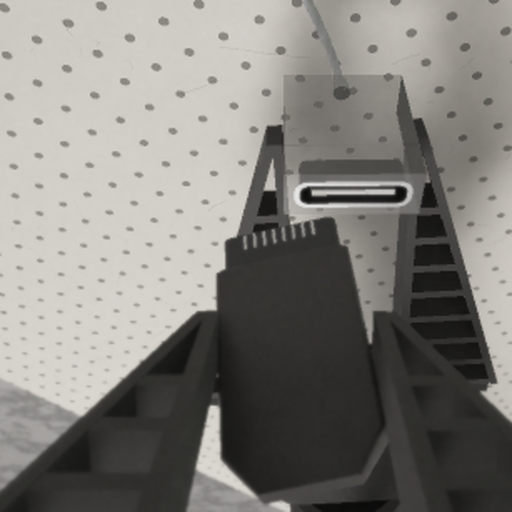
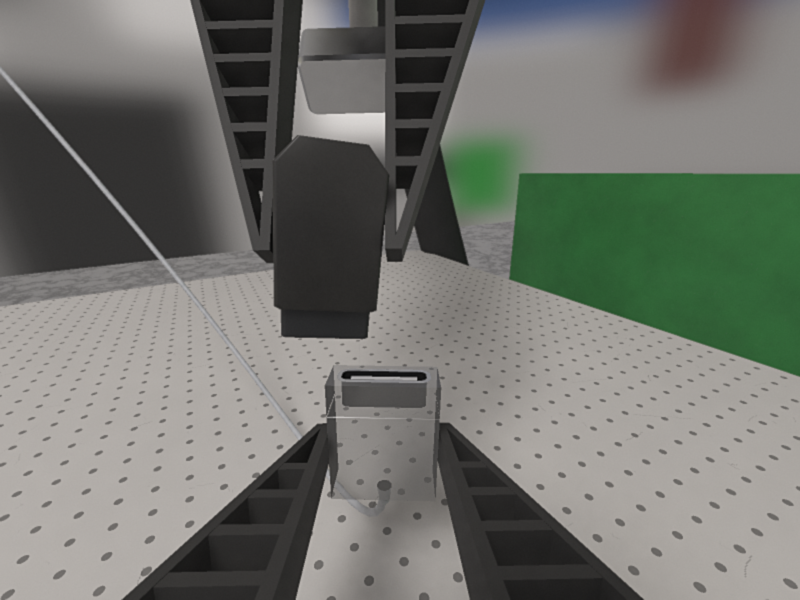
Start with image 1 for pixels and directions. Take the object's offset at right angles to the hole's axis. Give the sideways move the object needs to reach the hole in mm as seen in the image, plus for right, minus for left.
+16.5 mm
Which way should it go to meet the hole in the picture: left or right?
Right
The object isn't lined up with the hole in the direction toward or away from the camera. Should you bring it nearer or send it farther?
Farther
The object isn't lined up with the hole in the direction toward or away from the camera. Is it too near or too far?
Too near
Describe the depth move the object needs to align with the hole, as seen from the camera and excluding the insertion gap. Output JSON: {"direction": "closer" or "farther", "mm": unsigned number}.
{"direction": "farther", "mm": 1.9}
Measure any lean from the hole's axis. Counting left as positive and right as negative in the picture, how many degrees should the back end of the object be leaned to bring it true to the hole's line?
5.5°
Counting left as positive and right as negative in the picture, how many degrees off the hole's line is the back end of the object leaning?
-5.5°
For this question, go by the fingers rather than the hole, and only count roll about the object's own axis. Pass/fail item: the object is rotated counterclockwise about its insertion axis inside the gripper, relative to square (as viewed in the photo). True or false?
True
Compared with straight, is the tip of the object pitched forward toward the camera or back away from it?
The tip is pitched forward toward the camera.
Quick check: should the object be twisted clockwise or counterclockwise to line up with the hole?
clockwise
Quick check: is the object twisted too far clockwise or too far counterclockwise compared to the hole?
counterclockwise
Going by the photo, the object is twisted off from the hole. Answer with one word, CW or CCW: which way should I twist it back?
CW
